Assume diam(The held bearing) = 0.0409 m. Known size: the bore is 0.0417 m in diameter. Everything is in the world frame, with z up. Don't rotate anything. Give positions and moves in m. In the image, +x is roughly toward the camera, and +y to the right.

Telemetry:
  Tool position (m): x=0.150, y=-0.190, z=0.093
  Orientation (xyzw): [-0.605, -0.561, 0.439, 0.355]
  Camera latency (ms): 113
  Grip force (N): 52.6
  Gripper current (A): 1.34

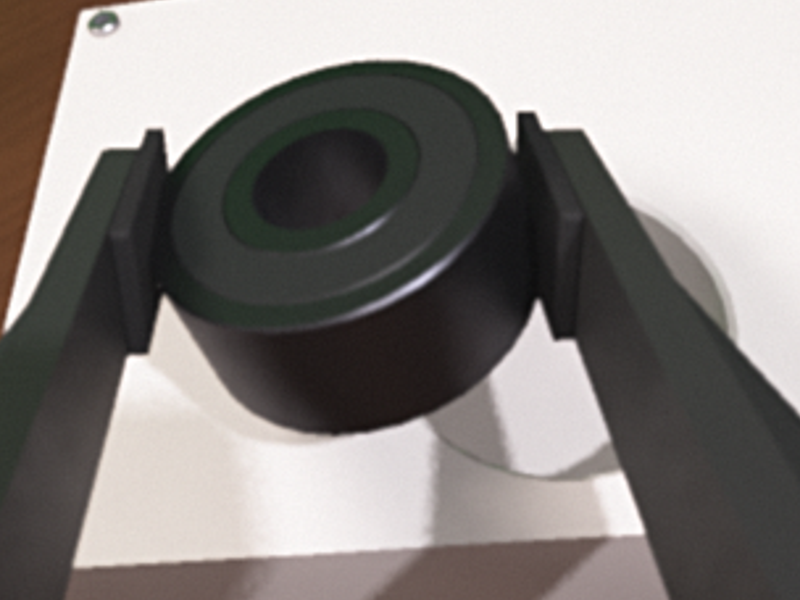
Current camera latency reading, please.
113 ms

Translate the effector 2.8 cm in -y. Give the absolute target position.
x=0.150, y=-0.218, z=0.093
